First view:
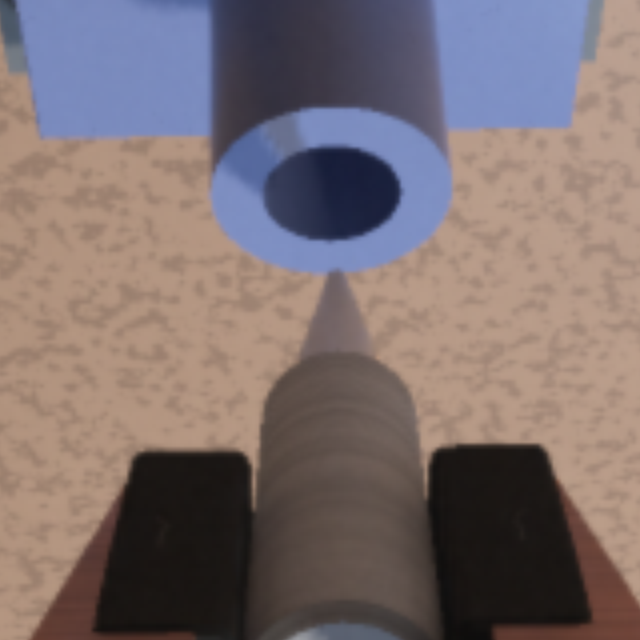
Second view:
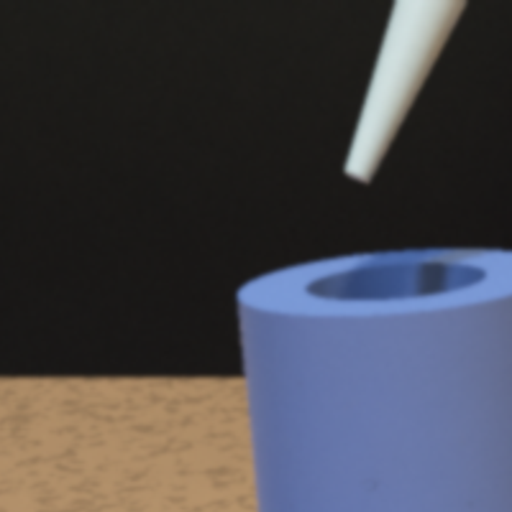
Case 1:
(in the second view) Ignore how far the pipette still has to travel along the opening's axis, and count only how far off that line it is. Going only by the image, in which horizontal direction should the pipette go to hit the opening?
Rightward
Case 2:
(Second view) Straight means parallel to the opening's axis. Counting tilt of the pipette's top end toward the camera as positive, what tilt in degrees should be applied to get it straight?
19°
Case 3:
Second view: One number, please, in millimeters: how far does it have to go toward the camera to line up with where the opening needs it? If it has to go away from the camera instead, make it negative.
-2 mm
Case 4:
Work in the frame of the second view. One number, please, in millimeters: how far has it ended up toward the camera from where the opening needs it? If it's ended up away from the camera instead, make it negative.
+2 mm
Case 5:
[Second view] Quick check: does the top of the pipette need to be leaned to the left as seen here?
Yes.
